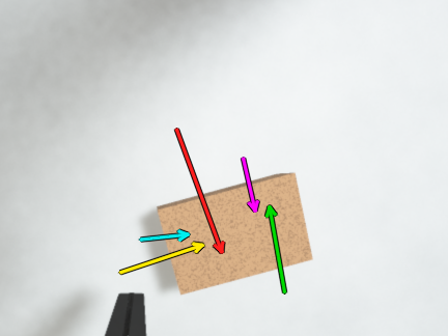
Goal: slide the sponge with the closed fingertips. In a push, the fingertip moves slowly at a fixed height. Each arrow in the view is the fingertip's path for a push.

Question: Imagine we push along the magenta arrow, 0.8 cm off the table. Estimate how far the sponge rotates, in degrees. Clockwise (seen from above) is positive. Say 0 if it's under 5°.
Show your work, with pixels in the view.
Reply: The push goes from (243, 158) to (255, 210).
In the view, it goes mostly down.
The center of mass is at (230, 231).
The push's line passes right of the center of mass.
Pushing down, right of the center of mass, turns it clockwise.
Answer: 26
